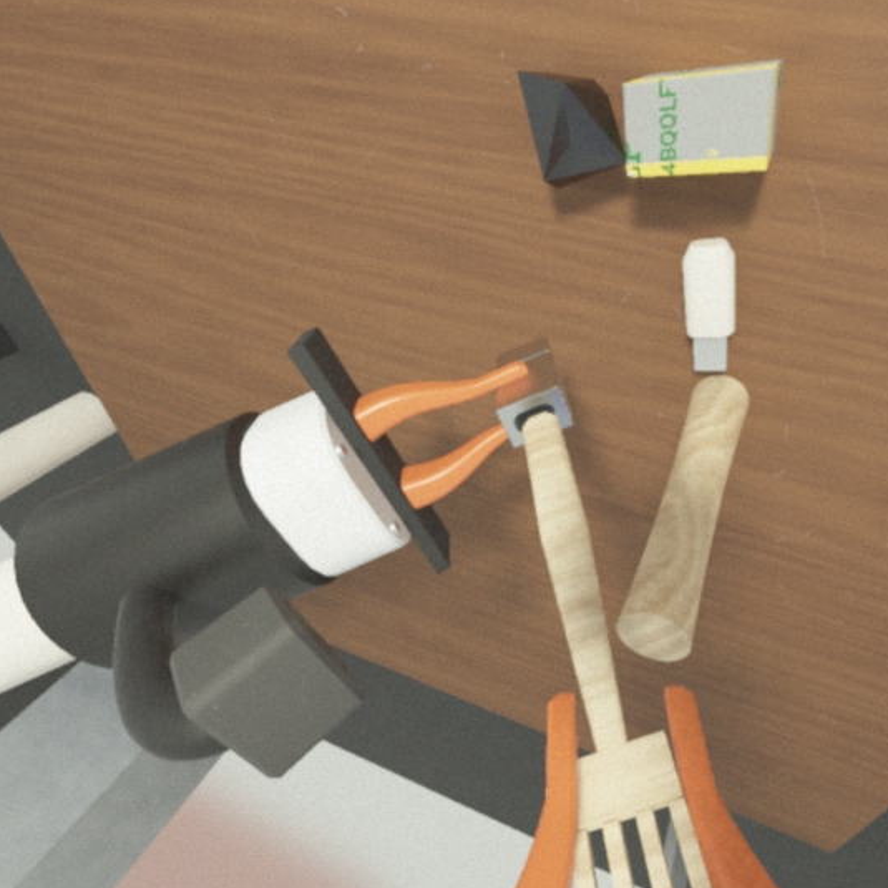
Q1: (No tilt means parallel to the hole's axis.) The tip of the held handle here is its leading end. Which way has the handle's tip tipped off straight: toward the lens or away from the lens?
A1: Toward the lens, by 7°.
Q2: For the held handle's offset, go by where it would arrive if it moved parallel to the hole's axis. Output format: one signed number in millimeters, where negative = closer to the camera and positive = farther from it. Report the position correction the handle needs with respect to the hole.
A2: 3.0
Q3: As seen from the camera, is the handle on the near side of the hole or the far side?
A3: near
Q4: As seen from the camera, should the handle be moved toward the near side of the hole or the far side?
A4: far
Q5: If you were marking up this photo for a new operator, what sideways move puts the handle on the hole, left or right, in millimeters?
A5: Left, 1.2 mm
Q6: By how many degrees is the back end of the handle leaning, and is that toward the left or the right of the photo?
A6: 2°, toward the right.
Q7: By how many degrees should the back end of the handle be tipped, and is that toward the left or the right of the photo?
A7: 2°, toward the left.
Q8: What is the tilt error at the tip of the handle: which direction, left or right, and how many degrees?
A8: Left, 2°
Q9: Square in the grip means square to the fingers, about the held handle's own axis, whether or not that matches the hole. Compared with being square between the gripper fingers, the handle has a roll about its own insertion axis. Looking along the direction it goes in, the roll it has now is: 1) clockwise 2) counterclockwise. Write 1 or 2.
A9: 2
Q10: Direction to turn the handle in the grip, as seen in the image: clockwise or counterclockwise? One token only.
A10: clockwise
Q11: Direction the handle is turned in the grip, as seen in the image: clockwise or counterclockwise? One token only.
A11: counterclockwise
